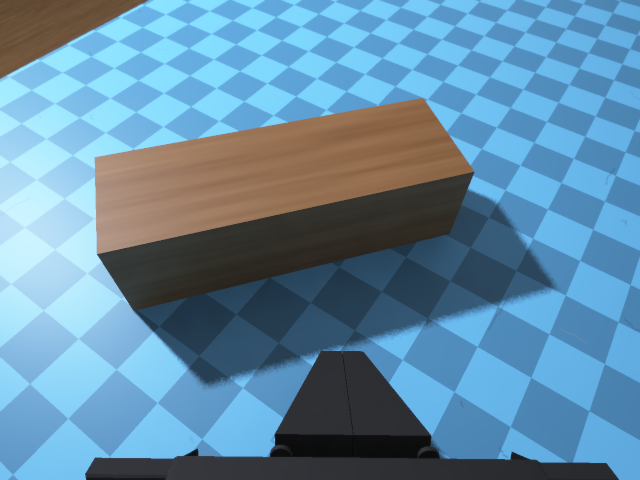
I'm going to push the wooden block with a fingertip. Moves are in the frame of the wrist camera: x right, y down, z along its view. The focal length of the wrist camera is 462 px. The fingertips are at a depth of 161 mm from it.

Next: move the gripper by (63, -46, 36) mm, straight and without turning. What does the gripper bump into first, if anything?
Nothing
